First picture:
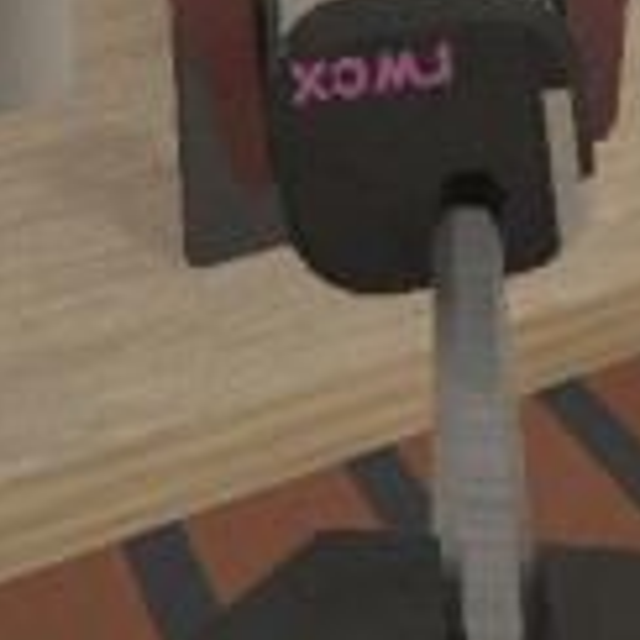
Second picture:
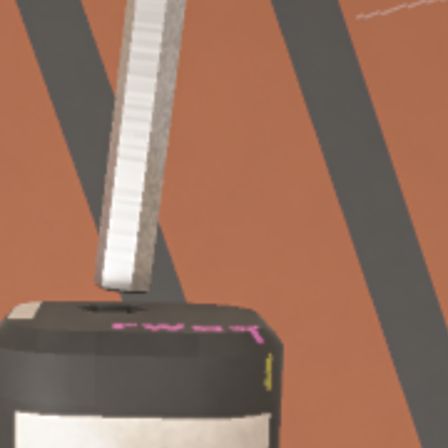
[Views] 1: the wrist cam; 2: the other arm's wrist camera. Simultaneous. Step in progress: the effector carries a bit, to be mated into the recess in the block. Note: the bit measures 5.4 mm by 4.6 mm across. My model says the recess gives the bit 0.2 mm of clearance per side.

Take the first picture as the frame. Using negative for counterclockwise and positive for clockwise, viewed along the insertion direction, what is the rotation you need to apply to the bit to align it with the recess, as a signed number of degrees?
-11.1°

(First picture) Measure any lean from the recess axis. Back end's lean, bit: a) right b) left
b

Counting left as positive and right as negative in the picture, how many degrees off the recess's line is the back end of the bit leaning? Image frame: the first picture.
5.8°

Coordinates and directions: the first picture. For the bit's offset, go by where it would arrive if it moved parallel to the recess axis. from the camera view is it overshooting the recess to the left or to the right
to the left

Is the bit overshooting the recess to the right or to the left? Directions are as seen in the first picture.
left

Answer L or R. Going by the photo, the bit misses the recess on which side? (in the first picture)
L

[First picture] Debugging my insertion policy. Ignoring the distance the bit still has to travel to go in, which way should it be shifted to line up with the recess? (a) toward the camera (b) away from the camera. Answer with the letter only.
a

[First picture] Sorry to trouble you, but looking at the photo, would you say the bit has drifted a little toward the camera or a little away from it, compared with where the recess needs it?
away

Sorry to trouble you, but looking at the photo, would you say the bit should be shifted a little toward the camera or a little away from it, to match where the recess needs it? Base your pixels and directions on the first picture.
toward
